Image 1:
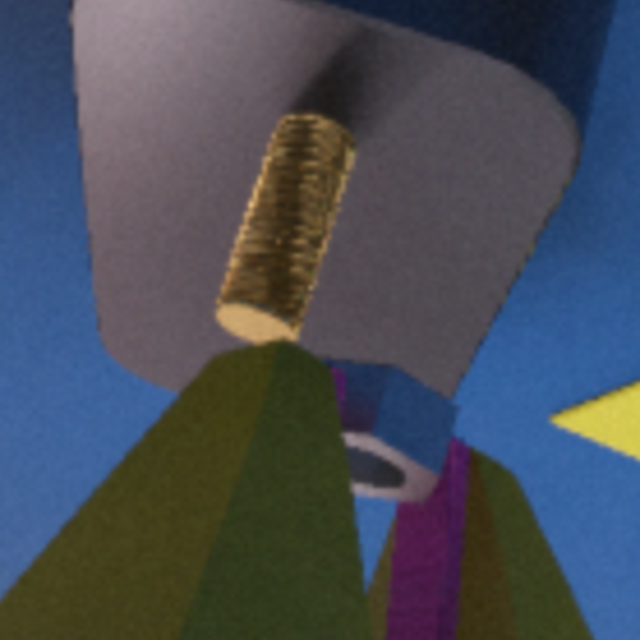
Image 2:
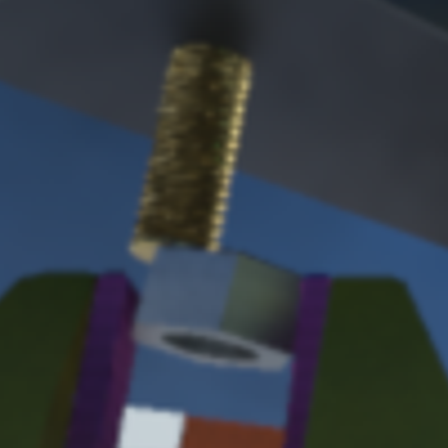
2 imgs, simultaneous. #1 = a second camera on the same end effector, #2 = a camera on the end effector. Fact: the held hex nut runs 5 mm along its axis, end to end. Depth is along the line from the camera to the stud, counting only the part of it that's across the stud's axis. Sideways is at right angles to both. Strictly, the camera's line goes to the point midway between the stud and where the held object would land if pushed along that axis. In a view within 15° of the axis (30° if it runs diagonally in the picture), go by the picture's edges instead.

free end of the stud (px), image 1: [255, 326]
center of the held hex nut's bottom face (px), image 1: [382, 395]
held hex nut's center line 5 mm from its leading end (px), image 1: [360, 464]
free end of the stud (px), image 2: [172, 256]
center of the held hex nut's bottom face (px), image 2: [230, 269]
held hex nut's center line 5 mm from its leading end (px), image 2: [210, 346]
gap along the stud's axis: 3 mm
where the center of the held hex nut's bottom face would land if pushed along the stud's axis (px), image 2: [237, 231]
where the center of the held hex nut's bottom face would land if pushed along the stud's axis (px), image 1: [391, 360]

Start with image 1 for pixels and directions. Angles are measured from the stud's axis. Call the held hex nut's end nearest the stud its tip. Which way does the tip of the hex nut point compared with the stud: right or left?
Right

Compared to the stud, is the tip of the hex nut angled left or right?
Right.

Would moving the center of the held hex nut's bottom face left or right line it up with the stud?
left

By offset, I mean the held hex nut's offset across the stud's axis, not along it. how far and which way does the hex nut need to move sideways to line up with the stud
9 mm left

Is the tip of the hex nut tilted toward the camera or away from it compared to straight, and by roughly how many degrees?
Away from the camera, 3°

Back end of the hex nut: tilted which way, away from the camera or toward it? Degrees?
Toward the camera, 3°

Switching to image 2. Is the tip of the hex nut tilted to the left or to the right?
The tip is tilted to the right.
